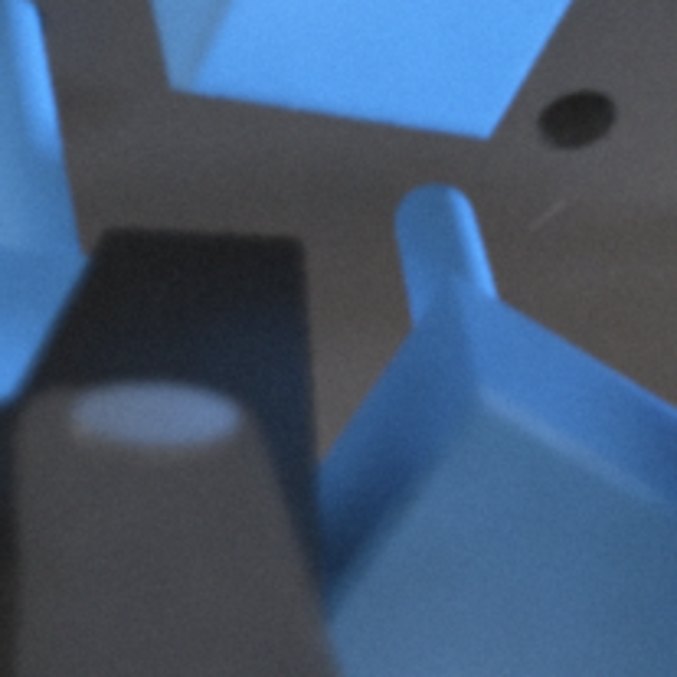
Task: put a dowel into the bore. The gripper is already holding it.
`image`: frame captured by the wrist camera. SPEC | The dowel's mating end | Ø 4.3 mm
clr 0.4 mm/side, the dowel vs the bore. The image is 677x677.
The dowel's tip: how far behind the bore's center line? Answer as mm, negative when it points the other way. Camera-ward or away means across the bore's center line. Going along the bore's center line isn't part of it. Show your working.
Tip at [433, 221], bore at [576, 120]
Gap along the axis ≈ 9.5 mm
Pushed straight in, it lands at [398, 102]
Its miss has a component of 74.5 px toward the viewer
Scale that way ≈ 11.54 px/mm
Offset = 74.5 / 11.54 = 6.5 mm
So: -6.5

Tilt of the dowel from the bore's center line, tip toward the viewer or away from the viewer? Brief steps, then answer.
If it were straight, the dowel would be seen about 49° from end-on
It's seen about 16° from end-on
Its tail end leans 49 - 16 = 33° toward the viewer, so its tip points away from the viewer
So: away

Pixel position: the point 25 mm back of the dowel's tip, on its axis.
[468, 368]

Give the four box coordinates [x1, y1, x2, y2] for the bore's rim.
[535, 90, 617, 150]

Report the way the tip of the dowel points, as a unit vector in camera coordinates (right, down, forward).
[-0.01, -0.35, 0.94]

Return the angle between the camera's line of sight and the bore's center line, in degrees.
48

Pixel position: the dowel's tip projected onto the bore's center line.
[617, 237]
